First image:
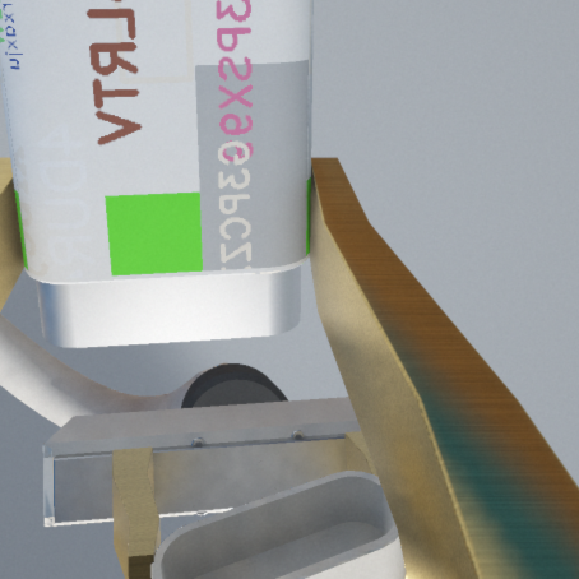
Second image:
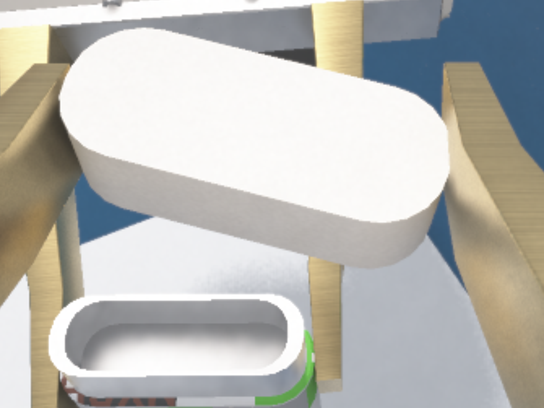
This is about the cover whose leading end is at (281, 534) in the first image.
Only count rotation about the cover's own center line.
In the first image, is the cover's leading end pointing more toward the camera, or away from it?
Toward

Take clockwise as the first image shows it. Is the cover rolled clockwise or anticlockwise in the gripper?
Anticlockwise
